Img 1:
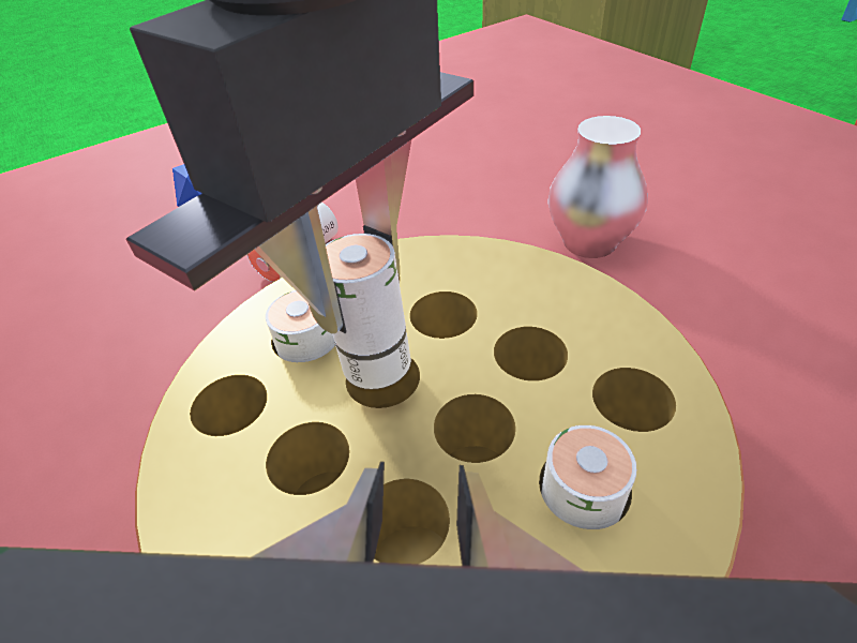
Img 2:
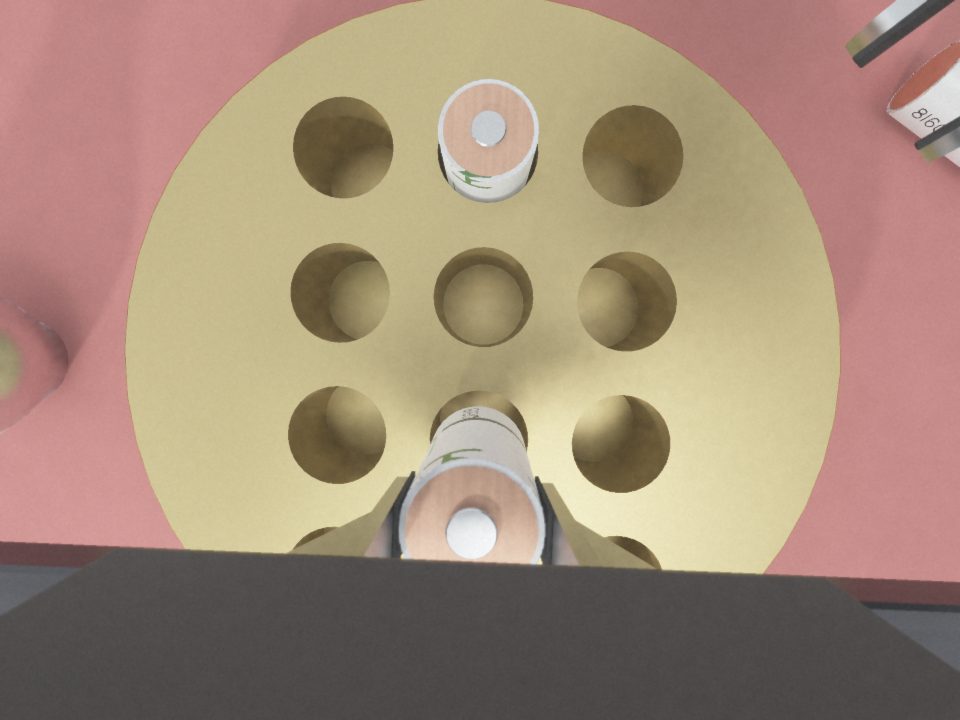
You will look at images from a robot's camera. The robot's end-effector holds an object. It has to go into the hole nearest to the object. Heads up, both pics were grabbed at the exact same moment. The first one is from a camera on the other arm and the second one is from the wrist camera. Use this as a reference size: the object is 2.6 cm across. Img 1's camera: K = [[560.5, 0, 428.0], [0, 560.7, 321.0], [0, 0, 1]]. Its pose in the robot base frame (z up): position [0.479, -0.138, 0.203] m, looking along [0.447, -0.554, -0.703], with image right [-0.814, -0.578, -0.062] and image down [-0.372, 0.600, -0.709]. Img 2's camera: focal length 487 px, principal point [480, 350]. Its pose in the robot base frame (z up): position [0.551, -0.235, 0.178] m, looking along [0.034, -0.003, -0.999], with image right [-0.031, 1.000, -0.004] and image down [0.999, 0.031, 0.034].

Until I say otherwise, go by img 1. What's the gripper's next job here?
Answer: Shift the object 1.3 mm to the right and 1.5 mm toward the viewer. Then slide it straight in.
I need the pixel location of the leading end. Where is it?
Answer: [376, 363]
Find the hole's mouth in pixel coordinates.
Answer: [382, 377]
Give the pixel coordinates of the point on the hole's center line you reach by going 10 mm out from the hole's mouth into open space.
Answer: [379, 360]
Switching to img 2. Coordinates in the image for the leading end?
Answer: [478, 452]
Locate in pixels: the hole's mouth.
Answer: [479, 439]
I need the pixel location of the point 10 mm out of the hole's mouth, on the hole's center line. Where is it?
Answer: [478, 447]
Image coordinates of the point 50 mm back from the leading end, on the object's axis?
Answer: [471, 531]
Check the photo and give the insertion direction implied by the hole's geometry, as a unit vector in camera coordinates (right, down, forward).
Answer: [0.00, -0.03, 1.00]
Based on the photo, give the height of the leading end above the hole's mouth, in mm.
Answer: 7.3 mm
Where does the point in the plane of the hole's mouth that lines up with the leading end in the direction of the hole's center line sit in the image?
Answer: [478, 446]
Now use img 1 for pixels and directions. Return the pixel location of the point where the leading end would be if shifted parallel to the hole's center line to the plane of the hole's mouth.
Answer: [379, 375]
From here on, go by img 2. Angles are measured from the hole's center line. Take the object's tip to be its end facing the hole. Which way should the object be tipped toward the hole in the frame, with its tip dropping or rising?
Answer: dropping
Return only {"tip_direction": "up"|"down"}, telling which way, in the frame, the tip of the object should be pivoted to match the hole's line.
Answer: {"tip_direction": "down"}
